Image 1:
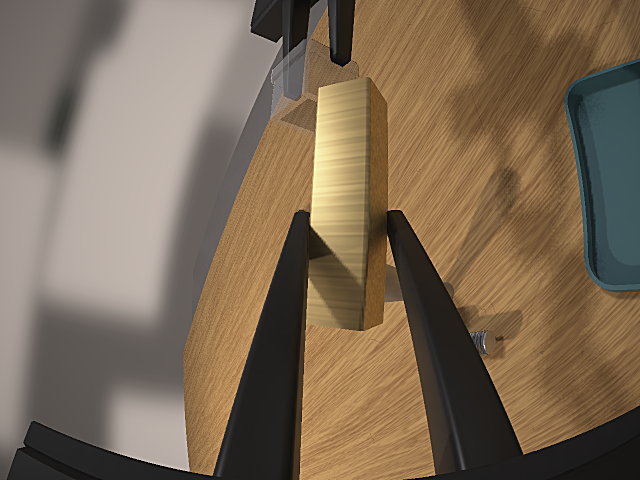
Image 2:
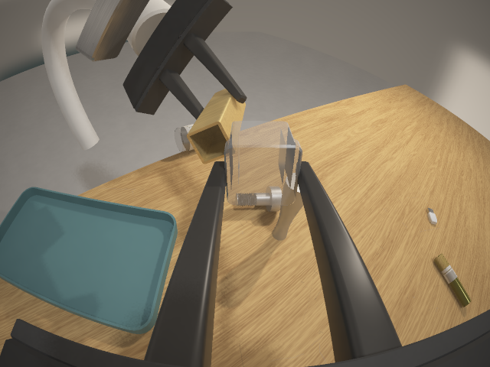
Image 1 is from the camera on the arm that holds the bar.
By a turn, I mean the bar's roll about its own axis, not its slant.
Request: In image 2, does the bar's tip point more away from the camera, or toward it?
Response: toward
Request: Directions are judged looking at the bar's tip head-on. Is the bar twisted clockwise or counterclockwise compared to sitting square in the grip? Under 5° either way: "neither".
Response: clockwise
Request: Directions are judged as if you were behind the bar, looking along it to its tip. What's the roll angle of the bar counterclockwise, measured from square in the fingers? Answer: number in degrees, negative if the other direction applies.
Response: 27.1
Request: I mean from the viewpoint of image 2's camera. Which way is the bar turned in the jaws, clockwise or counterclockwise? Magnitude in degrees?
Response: 27.1° clockwise
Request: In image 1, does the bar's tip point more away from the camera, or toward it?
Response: away
